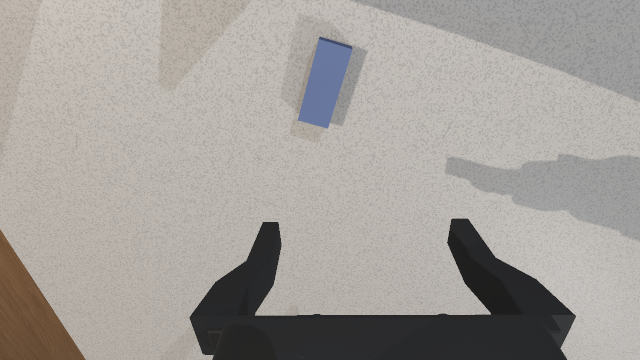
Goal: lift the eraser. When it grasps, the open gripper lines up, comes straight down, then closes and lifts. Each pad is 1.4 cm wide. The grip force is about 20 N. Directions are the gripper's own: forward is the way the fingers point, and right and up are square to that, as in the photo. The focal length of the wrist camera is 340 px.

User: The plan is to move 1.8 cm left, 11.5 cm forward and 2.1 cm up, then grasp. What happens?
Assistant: The fingers miss it, and close on air.

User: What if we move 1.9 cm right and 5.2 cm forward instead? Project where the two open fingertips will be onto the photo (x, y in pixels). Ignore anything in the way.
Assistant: [326, 175] and [457, 171]

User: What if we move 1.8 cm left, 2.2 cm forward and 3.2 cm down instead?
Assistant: [260, 254] and [395, 253]

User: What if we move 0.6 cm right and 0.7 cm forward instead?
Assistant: [295, 224] and [458, 221]
